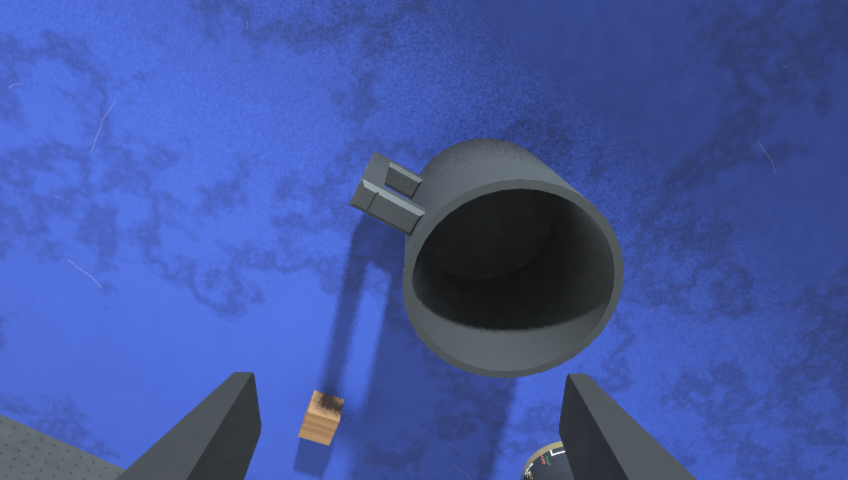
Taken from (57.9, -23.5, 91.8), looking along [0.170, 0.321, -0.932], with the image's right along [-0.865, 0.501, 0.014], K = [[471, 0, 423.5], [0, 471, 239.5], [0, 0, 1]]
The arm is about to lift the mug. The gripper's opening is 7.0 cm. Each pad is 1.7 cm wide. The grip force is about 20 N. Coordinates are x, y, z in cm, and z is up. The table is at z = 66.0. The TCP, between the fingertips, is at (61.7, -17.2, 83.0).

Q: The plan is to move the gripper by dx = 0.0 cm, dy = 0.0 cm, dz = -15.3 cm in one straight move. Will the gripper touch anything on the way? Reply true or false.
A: true

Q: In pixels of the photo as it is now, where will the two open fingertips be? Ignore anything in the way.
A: (348, 204) and (479, 206)

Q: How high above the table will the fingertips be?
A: 1.8 cm
